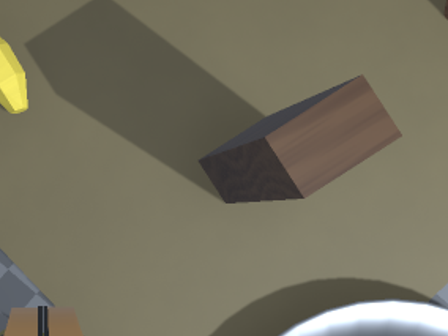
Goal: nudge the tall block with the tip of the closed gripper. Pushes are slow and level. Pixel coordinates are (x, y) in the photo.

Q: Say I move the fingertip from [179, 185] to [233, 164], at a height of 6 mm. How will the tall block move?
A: It slides along with almost no turn.
